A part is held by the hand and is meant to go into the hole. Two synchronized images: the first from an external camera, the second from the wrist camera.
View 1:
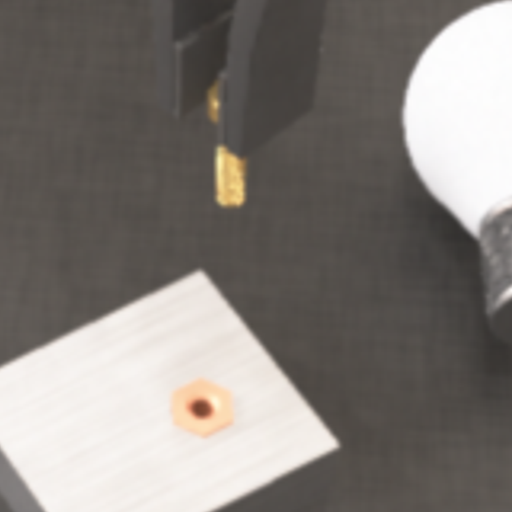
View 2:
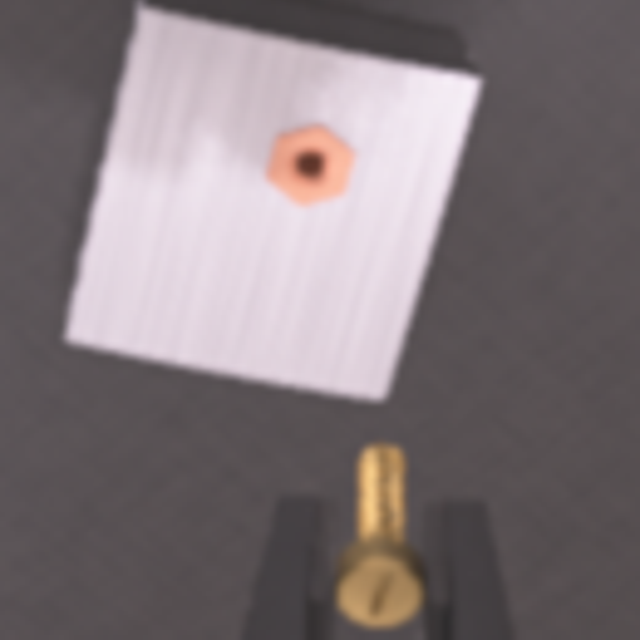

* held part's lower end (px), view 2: (383,460)
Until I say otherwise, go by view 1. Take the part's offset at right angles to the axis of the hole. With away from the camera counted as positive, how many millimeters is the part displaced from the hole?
-5 mm
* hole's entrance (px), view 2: (311,167)
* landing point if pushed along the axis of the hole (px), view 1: (209,425)
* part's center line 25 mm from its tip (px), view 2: (380,576)
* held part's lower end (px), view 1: (230,197)
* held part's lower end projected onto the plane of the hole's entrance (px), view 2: (339,181)
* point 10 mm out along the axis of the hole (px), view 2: (314,194)
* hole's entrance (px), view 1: (202,405)
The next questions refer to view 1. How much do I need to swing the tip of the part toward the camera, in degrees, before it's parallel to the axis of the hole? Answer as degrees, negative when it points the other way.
-6
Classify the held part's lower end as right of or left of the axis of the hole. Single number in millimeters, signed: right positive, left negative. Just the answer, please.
+2
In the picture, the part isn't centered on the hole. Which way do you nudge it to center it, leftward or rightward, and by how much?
Leftward, 2 mm
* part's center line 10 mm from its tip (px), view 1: (232,161)
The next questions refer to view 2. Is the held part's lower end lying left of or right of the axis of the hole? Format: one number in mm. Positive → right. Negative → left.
+4
